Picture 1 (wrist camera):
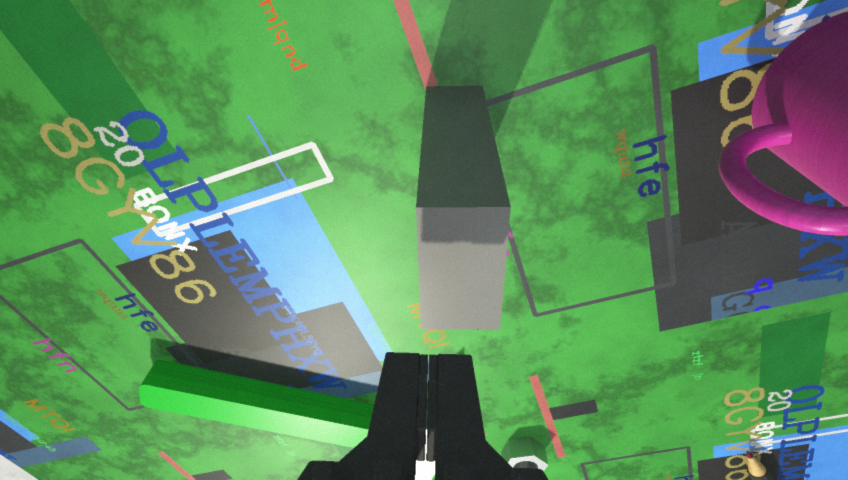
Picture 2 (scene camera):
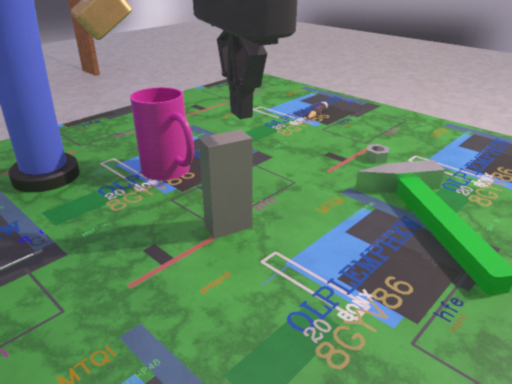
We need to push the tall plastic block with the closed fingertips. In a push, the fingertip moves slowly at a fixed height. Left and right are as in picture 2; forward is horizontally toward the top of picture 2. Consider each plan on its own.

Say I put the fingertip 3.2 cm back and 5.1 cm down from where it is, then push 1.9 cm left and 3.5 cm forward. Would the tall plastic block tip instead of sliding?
Yes.

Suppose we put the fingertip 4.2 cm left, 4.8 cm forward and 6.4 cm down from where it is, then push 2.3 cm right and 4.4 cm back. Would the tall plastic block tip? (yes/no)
yes

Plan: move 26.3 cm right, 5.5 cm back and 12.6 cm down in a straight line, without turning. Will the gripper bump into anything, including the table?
Yes

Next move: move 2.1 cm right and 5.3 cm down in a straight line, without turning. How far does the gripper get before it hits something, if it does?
About 2.9 cm
